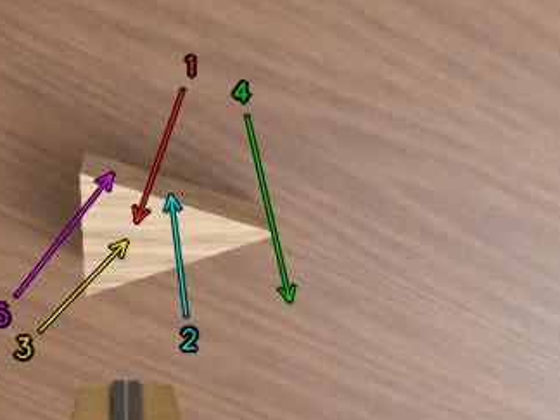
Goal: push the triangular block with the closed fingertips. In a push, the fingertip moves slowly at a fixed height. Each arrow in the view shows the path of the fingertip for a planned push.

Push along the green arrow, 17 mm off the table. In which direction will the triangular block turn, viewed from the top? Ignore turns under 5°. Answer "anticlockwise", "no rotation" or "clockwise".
clockwise

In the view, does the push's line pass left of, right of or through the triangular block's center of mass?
Right of it

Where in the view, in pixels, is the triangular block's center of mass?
(147, 221)

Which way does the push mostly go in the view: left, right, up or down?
down

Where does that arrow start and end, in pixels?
From (247, 116) to (289, 300)
